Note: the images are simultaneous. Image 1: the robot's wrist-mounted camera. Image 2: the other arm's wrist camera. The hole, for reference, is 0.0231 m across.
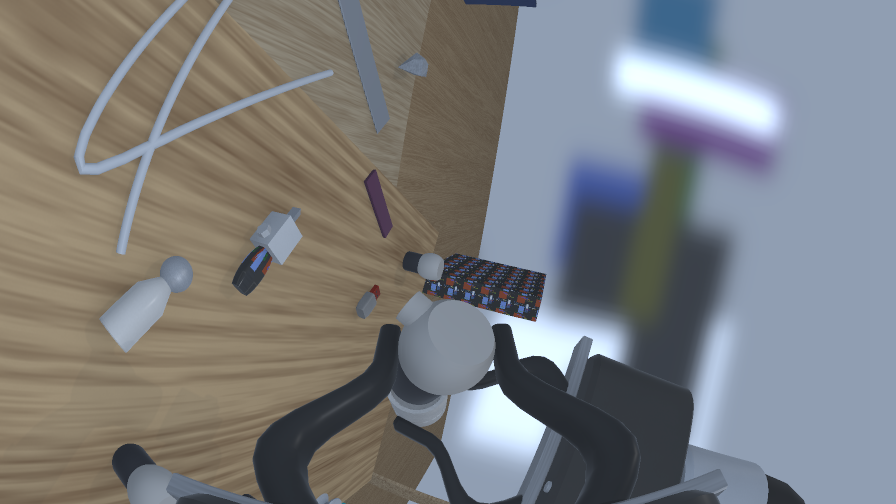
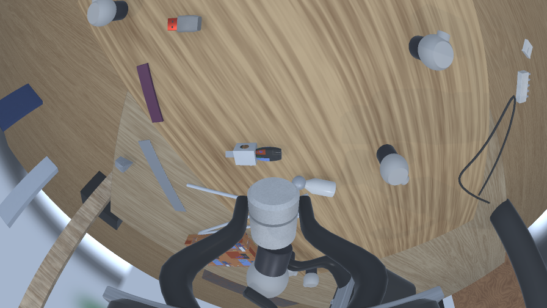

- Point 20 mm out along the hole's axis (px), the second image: [273, 250]
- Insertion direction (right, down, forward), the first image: [-0.04, 0.64, 0.77]
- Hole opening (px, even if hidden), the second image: [273, 231]
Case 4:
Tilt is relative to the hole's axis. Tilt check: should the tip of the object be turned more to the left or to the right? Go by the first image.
right
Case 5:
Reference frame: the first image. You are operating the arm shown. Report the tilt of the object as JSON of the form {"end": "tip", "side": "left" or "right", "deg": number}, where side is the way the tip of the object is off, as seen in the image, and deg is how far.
{"end": "tip", "side": "left", "deg": 22}
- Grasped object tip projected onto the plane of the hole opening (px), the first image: [416, 386]
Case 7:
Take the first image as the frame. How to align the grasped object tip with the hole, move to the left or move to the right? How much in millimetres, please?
Right, 0.4 mm
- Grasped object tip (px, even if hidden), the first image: [415, 378]
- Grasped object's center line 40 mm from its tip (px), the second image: [264, 286]
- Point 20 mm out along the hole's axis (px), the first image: [414, 366]
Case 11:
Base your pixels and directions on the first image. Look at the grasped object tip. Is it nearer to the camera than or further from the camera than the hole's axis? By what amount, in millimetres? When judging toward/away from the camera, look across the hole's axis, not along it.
Nearer, 1.9 mm
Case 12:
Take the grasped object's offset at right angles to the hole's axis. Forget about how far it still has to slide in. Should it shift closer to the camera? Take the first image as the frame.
No
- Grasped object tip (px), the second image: [276, 244]
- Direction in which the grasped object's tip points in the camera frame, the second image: [0.20, -0.97, -0.16]
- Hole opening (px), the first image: [416, 382]
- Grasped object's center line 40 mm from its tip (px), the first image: [460, 333]
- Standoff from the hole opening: 11.8 mm
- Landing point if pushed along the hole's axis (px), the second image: [276, 232]
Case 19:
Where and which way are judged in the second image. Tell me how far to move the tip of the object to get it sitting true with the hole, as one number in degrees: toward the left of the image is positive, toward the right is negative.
11°
